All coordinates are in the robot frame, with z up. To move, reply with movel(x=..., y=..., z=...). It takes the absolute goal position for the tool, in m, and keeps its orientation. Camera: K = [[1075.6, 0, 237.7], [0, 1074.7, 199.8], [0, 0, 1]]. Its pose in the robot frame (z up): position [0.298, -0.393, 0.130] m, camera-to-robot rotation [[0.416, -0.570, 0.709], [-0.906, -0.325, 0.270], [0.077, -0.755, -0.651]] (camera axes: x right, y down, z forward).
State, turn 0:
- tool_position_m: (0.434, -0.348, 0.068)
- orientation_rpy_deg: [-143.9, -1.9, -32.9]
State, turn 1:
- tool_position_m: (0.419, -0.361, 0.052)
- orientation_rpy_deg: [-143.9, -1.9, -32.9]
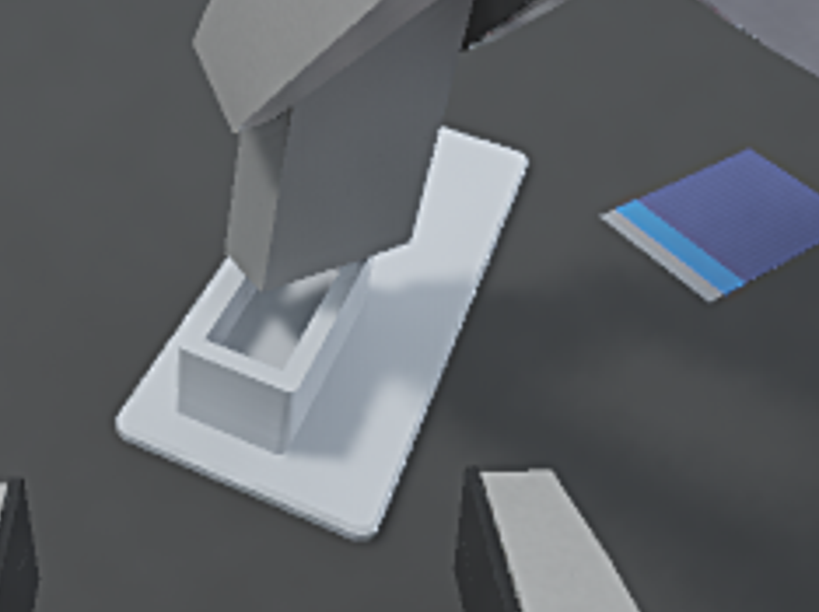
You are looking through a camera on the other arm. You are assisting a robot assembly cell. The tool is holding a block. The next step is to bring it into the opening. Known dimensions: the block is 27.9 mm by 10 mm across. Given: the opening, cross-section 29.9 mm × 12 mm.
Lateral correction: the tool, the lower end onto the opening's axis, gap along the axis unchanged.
movel(x=0.411, y=-0.359, z=0.052)
